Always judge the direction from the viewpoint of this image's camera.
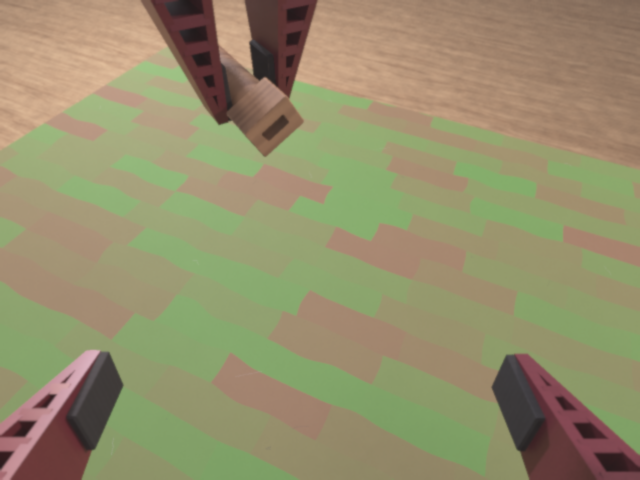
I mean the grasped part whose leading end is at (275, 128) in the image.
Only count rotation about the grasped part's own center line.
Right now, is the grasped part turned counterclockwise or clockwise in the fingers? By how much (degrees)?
29° counterclockwise
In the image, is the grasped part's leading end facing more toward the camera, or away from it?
toward
